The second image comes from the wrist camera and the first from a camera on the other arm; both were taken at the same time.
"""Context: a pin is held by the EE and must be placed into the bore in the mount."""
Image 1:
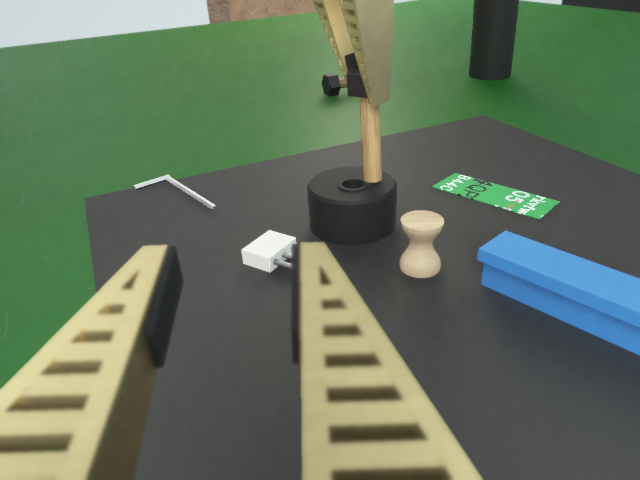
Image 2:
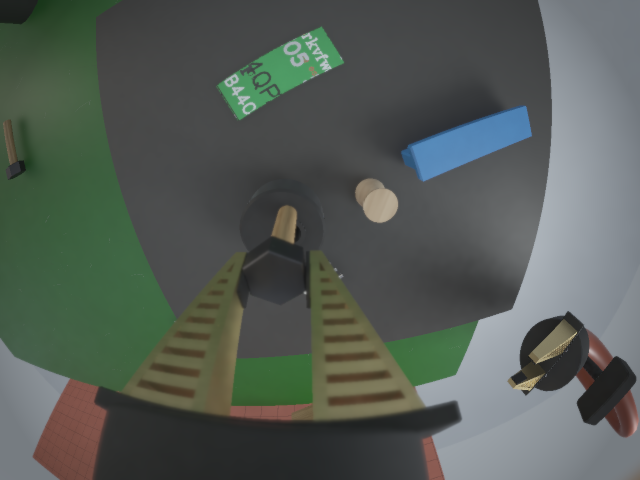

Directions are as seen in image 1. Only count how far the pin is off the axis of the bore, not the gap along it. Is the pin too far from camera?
Yes

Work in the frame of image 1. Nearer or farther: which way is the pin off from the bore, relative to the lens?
Farther

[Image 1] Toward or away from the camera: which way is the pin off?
Away from the camera

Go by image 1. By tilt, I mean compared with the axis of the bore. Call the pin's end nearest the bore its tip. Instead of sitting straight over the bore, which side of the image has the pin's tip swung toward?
Right

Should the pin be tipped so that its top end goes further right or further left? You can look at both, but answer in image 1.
right

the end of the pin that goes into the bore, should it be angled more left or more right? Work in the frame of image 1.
left

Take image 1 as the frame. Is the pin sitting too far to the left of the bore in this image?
No

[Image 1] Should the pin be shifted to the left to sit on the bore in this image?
Yes
